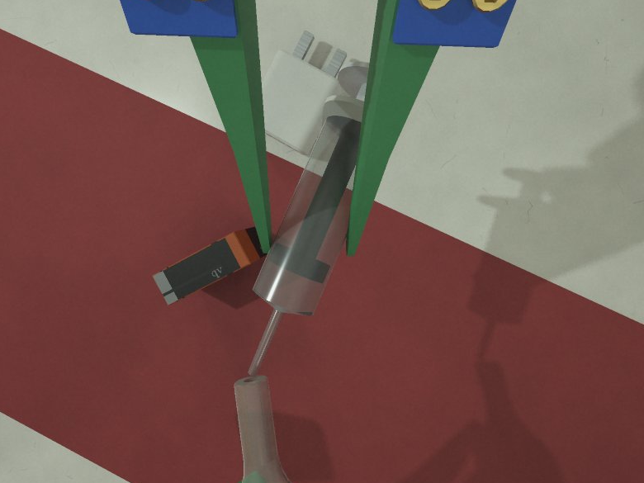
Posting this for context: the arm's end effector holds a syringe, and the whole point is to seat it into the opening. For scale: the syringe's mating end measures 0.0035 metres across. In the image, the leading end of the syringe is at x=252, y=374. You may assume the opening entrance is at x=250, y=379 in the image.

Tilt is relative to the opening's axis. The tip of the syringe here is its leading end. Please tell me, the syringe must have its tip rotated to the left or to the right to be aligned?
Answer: To the right.
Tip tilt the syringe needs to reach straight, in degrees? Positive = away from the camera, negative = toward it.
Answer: -11°
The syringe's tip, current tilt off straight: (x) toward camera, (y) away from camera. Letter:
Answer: y
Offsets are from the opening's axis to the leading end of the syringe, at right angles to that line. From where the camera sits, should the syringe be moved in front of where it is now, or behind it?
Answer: in front
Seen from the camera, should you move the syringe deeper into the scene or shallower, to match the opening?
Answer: Shallower
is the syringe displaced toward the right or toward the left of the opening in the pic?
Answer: toward the right
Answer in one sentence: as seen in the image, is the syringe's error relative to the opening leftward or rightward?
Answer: Its error is rightward.
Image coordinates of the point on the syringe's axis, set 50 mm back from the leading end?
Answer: x=314, y=228
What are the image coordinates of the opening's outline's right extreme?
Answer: x=257, y=378
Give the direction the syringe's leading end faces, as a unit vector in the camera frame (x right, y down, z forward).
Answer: [-0.39, 0.92, -0.03]
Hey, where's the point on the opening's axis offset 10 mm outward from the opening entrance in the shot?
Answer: x=246, y=346
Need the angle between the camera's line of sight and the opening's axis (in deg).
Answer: 76°
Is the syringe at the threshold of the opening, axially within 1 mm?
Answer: Yes
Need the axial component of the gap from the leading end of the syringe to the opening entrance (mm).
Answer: 0.9 mm
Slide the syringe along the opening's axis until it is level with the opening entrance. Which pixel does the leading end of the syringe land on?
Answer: x=252, y=376
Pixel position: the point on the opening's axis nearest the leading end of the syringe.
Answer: x=250, y=377
